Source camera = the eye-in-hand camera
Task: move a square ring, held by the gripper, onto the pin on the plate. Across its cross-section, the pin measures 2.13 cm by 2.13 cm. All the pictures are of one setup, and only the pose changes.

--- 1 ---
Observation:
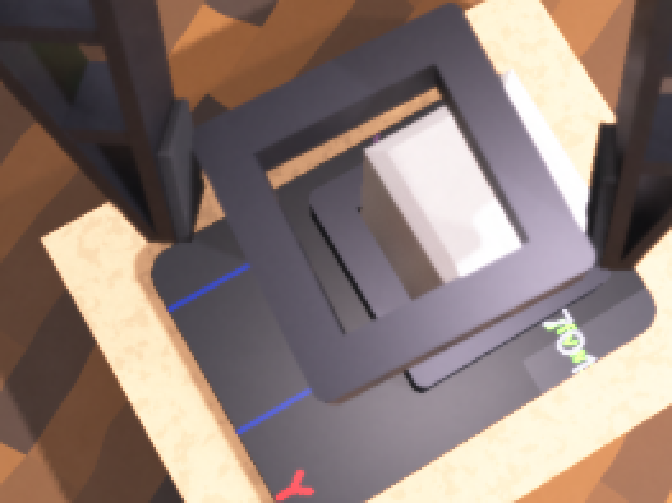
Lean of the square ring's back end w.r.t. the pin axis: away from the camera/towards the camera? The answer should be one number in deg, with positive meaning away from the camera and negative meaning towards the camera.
-4
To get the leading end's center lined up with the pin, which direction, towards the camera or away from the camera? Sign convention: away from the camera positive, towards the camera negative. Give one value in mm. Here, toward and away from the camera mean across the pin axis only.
8.9
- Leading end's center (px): (394, 213)
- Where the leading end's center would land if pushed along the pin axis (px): (392, 223)

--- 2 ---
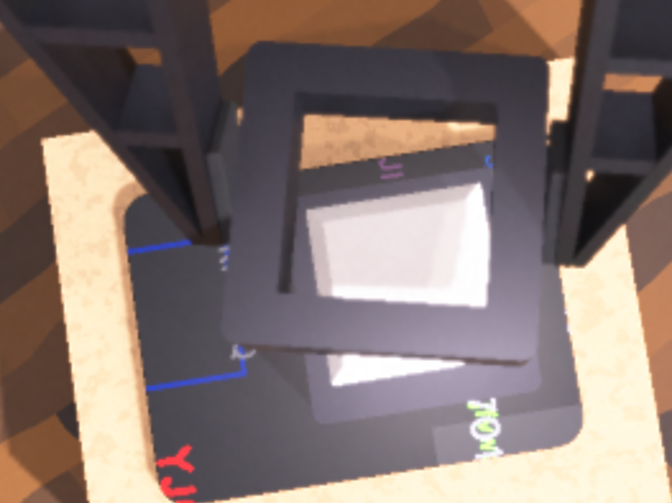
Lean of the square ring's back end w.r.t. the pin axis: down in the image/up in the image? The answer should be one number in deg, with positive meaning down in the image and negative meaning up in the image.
-5
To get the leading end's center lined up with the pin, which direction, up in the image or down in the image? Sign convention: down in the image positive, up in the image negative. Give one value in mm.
7.7
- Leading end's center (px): (393, 213)
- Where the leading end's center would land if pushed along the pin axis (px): (394, 218)

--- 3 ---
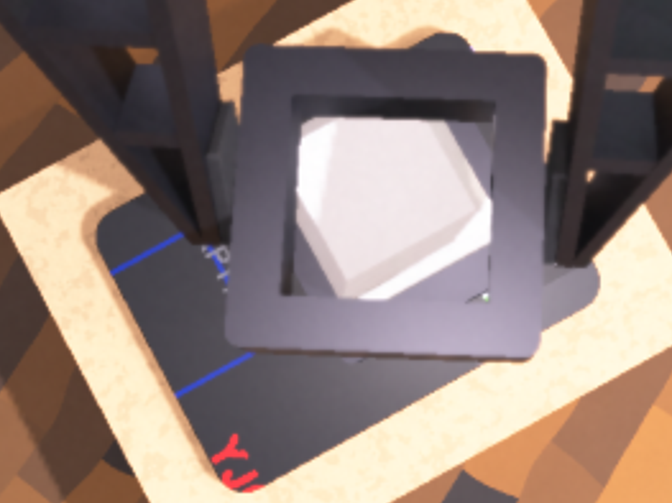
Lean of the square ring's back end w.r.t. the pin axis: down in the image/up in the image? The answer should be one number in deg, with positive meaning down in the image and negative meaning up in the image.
-5
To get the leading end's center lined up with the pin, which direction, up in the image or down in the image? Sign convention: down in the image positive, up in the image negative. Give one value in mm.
-4.2
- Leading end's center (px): (393, 213)
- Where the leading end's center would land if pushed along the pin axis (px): (394, 216)

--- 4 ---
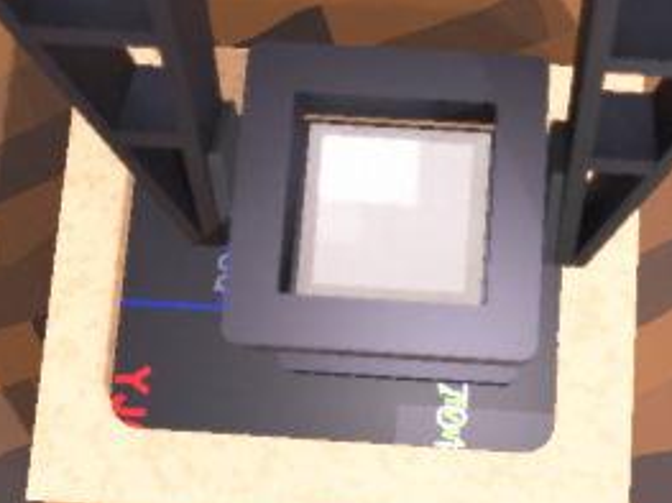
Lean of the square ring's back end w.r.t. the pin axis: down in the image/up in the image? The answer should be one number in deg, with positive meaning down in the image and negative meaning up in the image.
0
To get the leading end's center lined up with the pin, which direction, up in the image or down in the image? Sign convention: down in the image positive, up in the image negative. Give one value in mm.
0.0
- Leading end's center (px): (393, 213)
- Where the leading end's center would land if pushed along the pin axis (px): (393, 213)

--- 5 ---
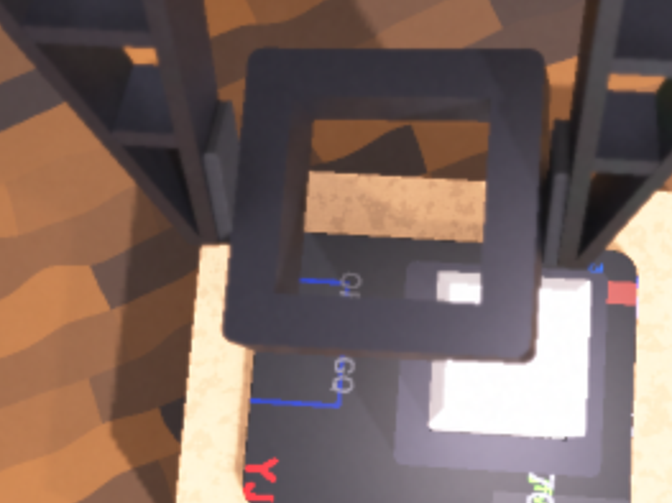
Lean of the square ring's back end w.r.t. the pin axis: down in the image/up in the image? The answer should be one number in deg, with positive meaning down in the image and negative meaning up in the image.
-1
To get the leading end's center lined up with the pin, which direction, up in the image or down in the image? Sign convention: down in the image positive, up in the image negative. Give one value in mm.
13.3
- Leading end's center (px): (399, 213)
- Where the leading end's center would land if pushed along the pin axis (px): (409, 254)

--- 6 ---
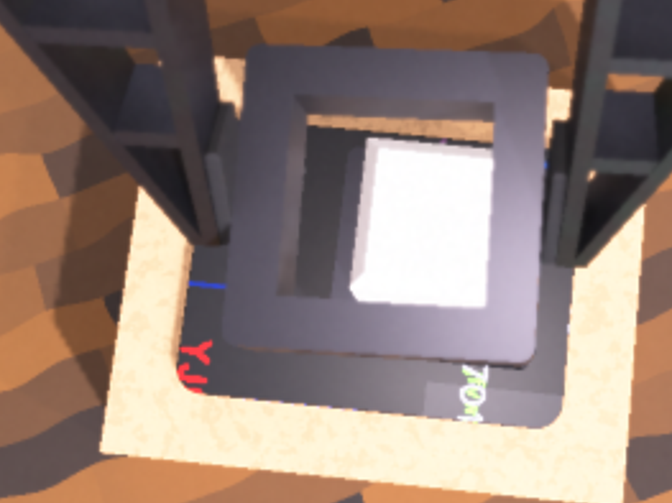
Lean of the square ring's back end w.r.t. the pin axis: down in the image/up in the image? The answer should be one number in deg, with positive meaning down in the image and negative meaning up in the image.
2
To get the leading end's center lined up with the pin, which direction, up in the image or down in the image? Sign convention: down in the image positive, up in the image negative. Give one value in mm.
-4.6
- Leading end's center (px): (395, 212)
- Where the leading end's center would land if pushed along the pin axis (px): (405, 249)

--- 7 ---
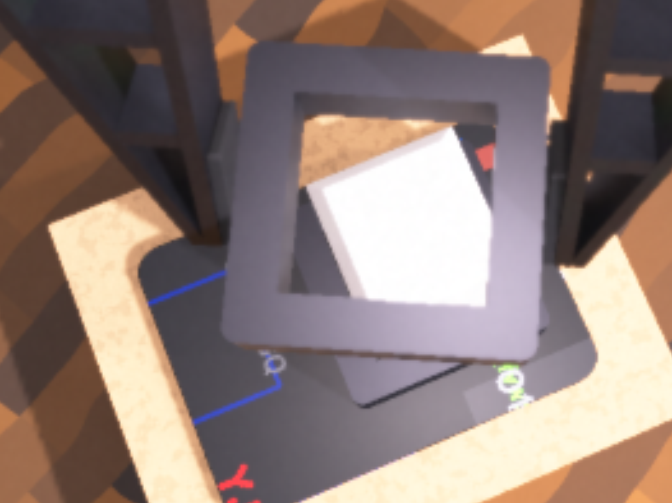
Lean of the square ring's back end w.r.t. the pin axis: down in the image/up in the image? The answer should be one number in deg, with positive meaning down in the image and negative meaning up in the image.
2
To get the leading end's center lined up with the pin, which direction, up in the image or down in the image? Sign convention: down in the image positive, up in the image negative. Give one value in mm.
-3.6
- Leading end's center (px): (393, 213)
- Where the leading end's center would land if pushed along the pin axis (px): (399, 249)

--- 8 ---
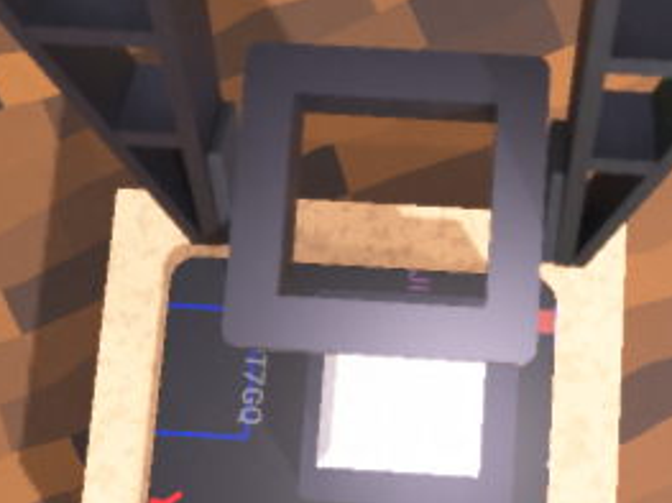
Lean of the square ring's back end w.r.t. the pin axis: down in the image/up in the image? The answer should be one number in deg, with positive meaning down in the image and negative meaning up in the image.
2
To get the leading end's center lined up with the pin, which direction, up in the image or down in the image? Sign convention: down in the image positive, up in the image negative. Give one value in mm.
18.8
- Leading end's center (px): (393, 212)
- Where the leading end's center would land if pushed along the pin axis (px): (402, 246)
